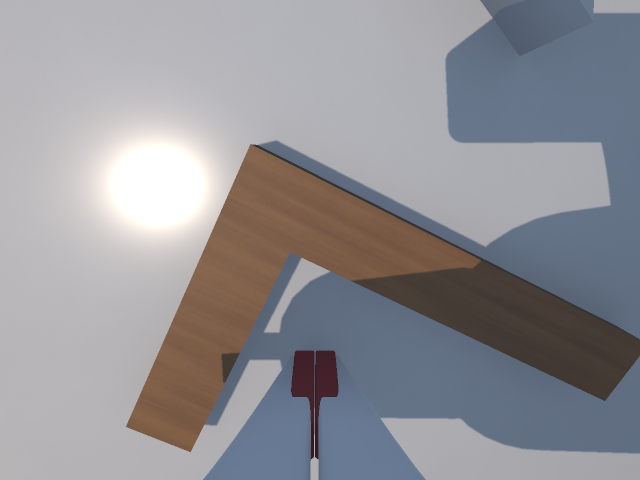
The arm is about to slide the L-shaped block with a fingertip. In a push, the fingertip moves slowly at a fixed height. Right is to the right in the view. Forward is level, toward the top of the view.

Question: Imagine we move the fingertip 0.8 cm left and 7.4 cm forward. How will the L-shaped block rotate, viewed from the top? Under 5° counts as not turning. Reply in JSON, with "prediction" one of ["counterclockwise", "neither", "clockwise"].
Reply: {"prediction": "clockwise"}
